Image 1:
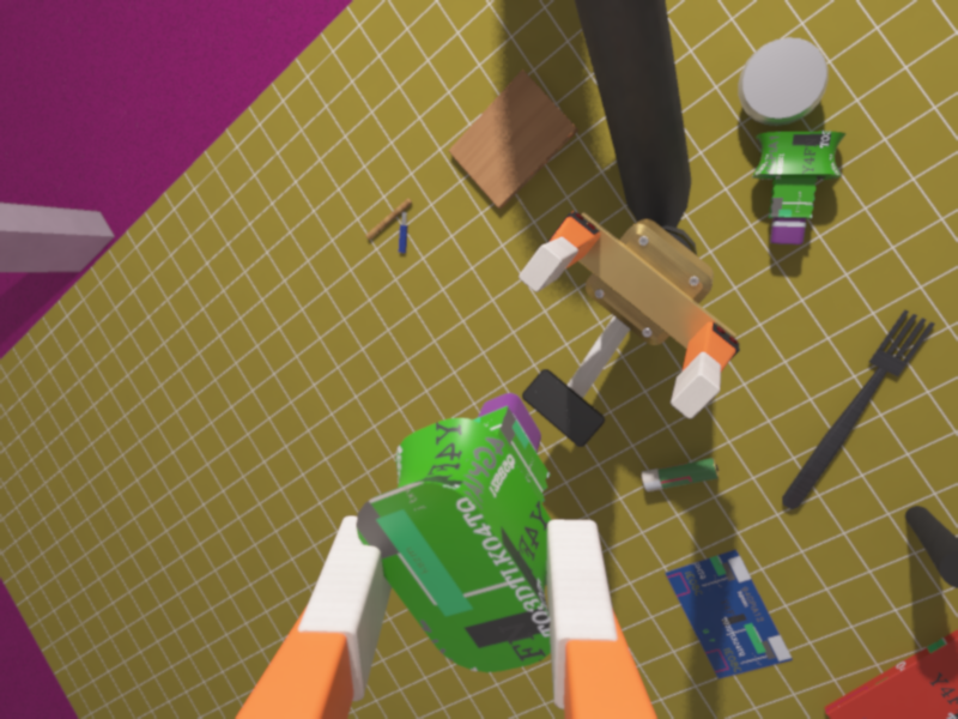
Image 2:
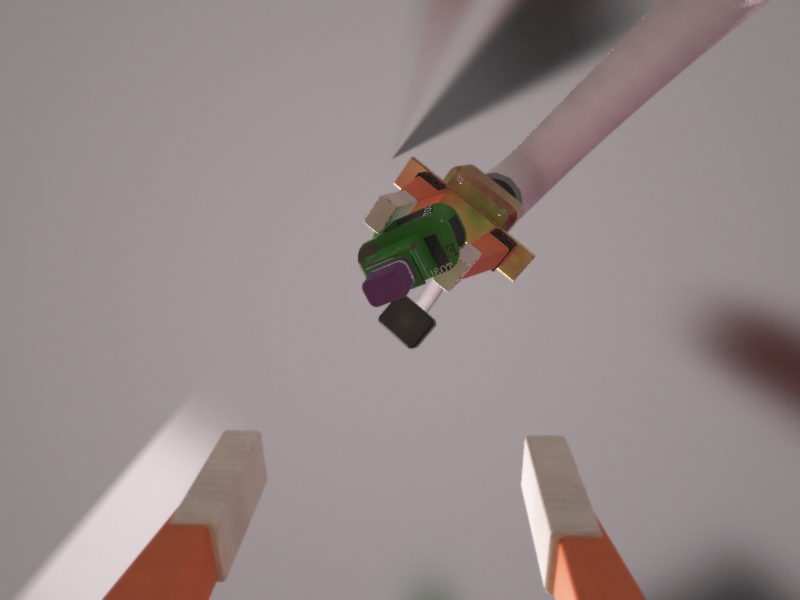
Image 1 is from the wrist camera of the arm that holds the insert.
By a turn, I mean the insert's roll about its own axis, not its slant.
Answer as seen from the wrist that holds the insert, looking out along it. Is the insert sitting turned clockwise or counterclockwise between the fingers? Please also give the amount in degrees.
counterclockwise, 30°
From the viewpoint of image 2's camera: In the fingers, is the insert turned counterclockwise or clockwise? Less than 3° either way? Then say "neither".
clockwise
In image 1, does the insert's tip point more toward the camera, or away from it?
away
